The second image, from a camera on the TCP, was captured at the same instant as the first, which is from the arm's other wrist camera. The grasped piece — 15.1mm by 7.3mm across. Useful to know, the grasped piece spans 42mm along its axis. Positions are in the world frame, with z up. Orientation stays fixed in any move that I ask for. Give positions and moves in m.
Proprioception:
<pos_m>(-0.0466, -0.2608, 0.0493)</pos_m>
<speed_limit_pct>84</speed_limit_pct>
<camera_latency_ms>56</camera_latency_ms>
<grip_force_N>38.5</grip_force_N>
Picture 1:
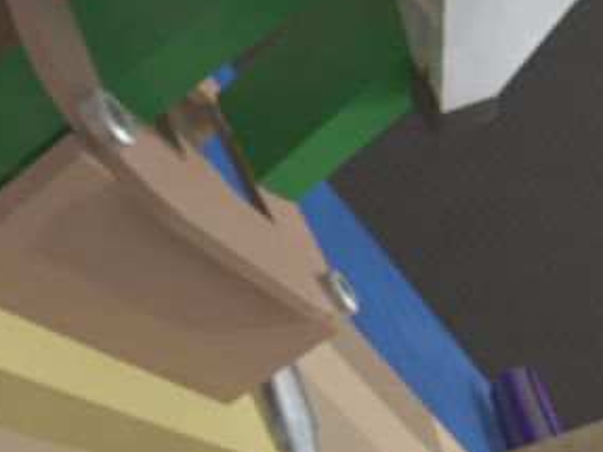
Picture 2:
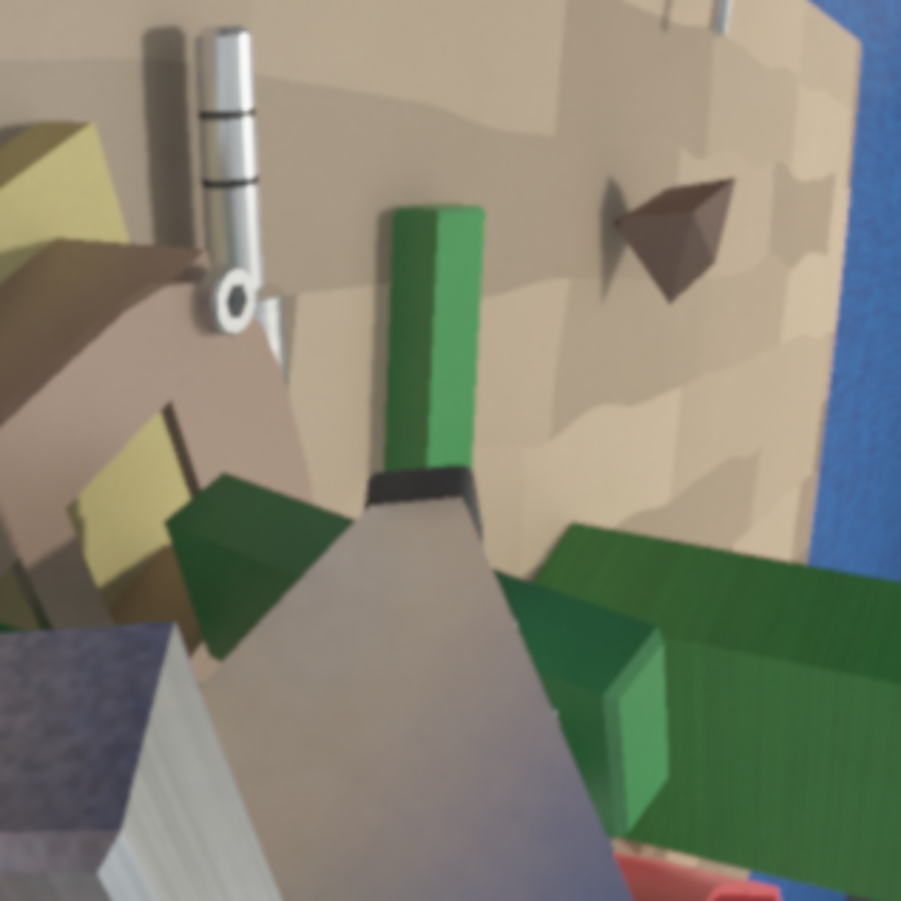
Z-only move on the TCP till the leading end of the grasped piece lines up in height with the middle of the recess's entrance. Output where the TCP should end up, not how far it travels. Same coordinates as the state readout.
(-0.0466, -0.2608, 0.0471)
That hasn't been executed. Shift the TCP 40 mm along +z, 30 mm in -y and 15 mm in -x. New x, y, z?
(-0.0616, -0.2908, 0.0893)
